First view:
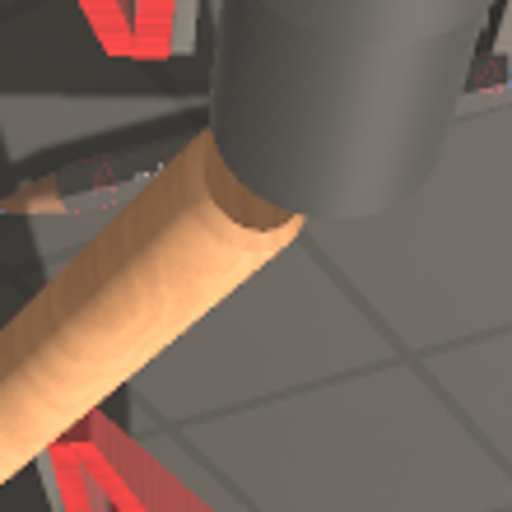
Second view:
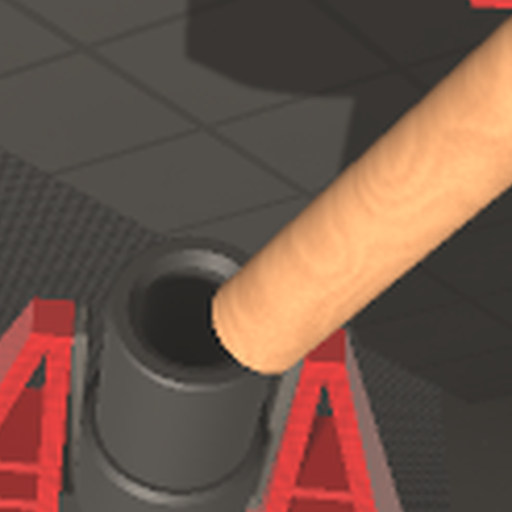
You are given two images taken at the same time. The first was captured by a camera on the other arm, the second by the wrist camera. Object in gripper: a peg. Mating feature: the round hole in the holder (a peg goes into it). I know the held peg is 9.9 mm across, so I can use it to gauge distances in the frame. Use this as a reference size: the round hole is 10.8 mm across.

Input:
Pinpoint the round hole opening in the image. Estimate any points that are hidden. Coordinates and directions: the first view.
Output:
[328, 115]

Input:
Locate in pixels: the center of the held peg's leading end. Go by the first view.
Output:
[252, 180]

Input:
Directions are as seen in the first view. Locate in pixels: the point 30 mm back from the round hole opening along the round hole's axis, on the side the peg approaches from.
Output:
[287, 318]

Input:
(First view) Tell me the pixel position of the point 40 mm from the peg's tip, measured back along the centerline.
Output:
[28, 385]

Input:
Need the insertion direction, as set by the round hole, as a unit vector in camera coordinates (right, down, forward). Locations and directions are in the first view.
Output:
[0.00, -0.32, -0.95]

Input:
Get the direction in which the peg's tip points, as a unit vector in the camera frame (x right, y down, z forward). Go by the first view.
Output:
[0.40, -0.24, -0.89]

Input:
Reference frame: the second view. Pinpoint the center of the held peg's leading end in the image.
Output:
[252, 329]

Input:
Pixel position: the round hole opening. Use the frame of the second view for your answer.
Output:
[196, 310]

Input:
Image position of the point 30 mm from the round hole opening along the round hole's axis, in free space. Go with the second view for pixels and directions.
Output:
[231, 131]

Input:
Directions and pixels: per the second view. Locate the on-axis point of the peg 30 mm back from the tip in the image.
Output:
[437, 167]

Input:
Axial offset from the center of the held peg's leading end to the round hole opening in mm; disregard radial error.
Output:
3.2 mm

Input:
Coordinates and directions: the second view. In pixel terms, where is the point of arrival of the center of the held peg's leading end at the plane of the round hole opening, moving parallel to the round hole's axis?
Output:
[248, 346]

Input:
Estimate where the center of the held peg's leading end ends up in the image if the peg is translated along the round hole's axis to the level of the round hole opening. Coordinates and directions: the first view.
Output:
[256, 156]

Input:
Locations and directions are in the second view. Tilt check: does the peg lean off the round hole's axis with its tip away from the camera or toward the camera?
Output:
Toward

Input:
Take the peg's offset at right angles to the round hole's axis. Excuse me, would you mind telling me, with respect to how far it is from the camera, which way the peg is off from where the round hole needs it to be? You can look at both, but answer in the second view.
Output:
Too near the camera

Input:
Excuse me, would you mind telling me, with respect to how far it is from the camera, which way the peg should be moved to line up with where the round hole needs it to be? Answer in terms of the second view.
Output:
Farther from the camera

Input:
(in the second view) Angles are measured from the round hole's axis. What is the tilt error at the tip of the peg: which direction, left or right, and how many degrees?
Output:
Left, 22.7°

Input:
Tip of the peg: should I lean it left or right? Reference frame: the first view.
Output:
Left.

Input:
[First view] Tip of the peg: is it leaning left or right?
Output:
Right.
